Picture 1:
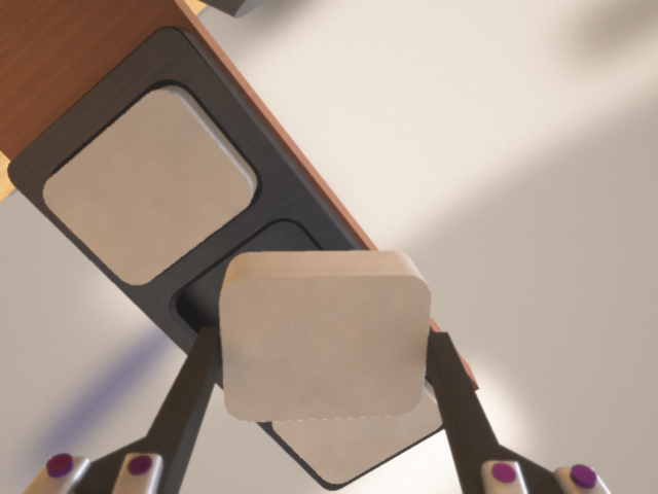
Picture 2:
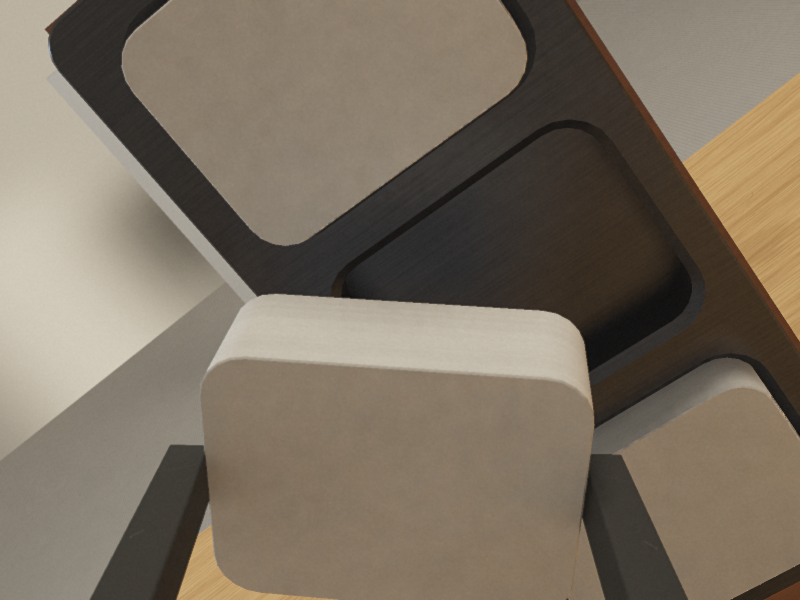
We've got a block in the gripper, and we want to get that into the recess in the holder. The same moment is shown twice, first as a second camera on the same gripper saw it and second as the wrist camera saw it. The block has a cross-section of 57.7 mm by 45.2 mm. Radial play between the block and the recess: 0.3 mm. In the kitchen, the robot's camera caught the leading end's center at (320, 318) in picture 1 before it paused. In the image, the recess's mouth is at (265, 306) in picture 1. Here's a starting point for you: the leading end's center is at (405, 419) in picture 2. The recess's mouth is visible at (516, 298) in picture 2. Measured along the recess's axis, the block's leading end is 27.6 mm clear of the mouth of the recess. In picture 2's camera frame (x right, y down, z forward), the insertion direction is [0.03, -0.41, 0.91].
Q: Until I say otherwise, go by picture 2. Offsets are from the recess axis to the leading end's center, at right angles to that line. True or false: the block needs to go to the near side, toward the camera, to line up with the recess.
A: True
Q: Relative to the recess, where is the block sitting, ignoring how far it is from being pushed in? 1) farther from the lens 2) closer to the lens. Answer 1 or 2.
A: 1
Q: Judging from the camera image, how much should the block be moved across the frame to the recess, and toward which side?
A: 21.5 mm toward the right
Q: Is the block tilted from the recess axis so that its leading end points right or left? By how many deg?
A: Right, 4°
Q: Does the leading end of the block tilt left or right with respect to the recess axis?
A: Right
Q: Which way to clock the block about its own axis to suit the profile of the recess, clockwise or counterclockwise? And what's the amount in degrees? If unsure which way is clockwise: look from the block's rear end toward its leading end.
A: Counterclockwise, 38°
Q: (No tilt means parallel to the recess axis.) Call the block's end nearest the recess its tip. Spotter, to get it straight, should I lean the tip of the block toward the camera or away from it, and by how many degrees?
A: Away from the camera, 3°
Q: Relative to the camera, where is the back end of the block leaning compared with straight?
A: Away from the camera
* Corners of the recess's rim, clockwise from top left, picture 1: (165, 305), (287, 214), (364, 307), (245, 386)
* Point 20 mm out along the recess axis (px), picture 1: (259, 335)
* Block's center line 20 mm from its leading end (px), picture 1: (326, 350)
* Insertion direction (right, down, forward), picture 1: [-0.02, -0.37, 0.93]
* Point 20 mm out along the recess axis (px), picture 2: (525, 344)
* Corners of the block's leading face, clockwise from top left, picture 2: (231, 290), (589, 313), (562, 535), (247, 509)
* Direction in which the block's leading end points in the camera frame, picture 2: [0.10, -0.45, 0.89]
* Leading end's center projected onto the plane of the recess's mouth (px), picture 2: (408, 346)
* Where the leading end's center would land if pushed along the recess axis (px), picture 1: (320, 280)
